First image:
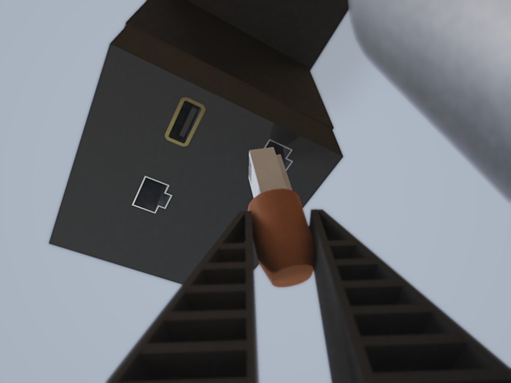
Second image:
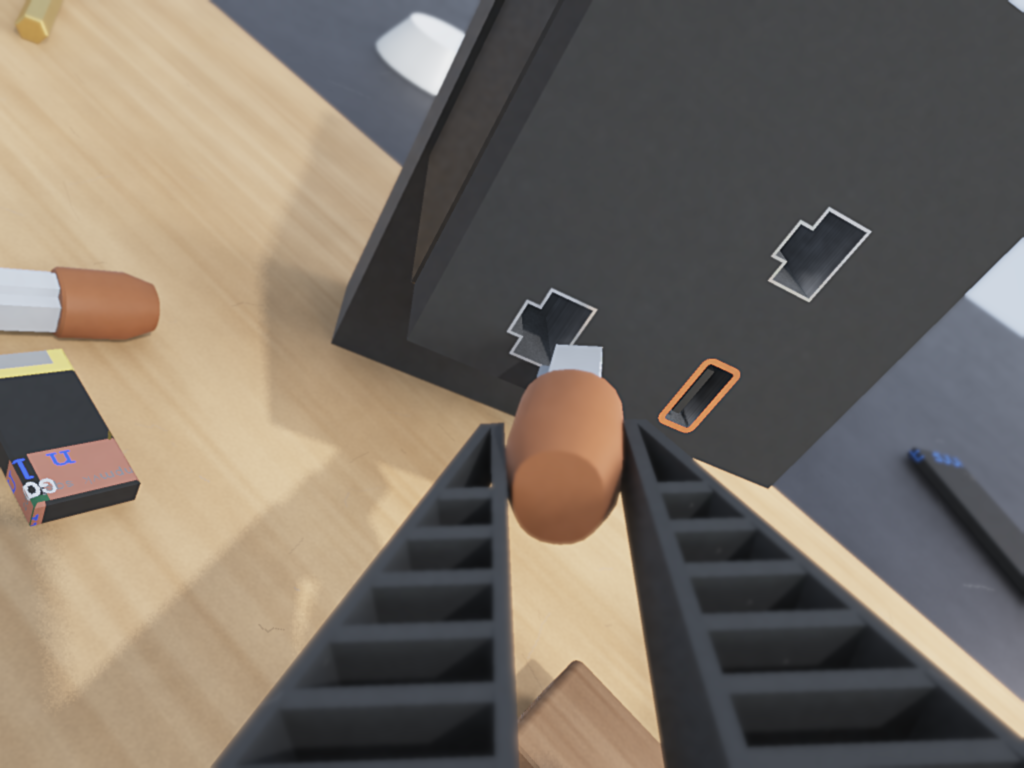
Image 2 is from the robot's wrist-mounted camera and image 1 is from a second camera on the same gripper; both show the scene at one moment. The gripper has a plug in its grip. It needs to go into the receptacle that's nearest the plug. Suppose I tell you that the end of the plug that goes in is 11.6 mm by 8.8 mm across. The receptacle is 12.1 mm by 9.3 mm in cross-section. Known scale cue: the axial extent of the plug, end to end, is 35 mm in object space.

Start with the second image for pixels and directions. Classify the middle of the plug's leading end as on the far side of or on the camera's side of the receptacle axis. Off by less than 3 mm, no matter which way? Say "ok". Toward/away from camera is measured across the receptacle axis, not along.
Far side

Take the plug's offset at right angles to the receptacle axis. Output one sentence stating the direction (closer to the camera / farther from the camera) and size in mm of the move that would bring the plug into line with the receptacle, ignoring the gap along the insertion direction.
Move it 4.7 mm closer to the camera.

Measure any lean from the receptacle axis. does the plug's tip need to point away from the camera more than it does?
no

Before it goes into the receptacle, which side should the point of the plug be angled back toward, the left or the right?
It should be angled back toward the left.

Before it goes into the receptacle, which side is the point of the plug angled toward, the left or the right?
It's angled toward the right.

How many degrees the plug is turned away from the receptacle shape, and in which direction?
28.9° counterclockwise
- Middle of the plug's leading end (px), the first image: [260, 162]
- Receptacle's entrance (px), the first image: [270, 161]
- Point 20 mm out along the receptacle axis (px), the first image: [275, 202]
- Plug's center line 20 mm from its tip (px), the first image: [277, 222]
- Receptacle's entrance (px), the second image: [552, 331]
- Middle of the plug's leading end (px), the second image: [577, 382]
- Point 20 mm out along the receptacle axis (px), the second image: [563, 416]
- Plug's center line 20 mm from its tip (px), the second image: [567, 440]
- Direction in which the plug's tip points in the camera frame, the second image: [0.14, -0.35, 0.93]
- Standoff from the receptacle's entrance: 7.3 mm
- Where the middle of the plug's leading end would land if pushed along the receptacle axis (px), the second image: [572, 354]
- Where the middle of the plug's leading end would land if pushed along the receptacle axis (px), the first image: [259, 148]
